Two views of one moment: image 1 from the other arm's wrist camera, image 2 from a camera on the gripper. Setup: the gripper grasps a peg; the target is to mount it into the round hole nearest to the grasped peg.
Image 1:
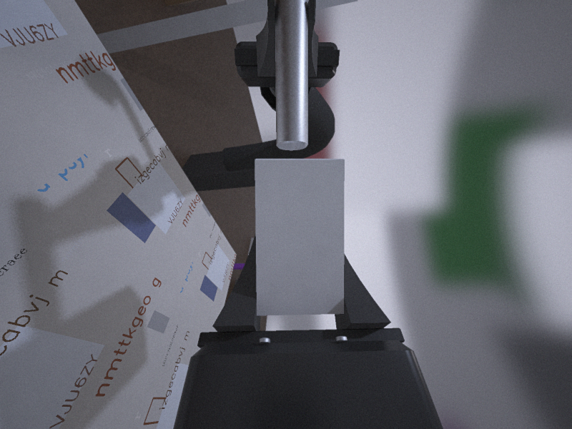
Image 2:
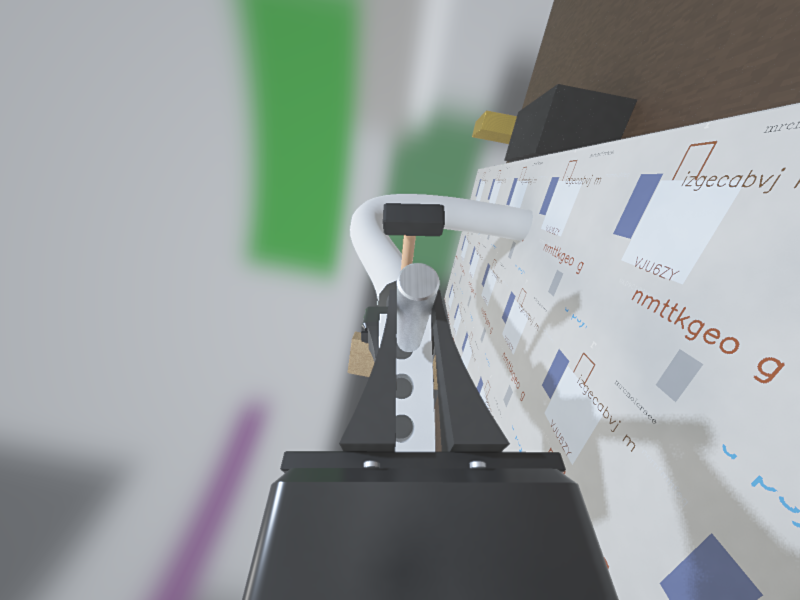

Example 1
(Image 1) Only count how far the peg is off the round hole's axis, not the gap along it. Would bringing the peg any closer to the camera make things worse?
Yes
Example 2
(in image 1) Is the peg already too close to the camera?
Yes
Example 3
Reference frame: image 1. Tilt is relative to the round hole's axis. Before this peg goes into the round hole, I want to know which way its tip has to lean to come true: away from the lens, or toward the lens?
Toward the lens
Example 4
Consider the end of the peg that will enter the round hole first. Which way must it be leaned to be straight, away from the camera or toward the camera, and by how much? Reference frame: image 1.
Toward the camera, 2°
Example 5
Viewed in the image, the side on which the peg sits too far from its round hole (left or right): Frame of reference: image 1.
Left
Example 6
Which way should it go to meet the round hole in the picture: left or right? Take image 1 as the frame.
Right
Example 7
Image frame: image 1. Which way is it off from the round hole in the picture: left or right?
Left
